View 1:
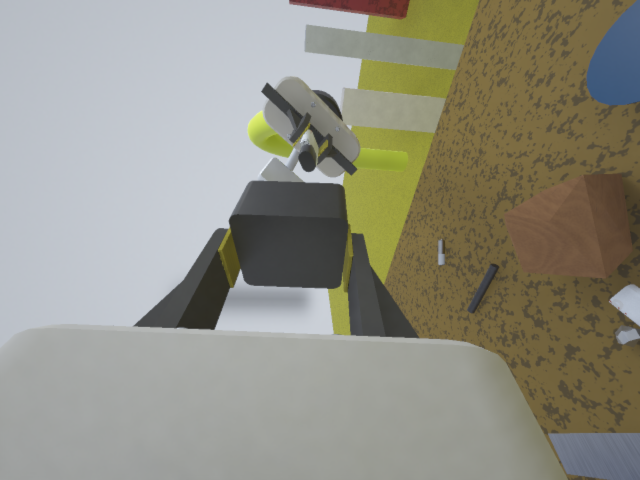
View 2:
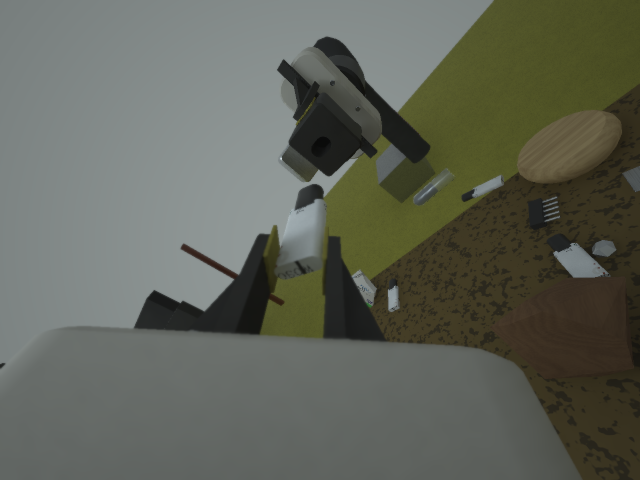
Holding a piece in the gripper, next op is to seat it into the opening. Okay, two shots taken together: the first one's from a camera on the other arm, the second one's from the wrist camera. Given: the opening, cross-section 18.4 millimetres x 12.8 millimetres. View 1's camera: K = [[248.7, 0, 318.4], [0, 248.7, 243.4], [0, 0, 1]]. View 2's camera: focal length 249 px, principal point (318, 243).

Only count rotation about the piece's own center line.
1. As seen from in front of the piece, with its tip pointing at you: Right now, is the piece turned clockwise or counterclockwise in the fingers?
clockwise
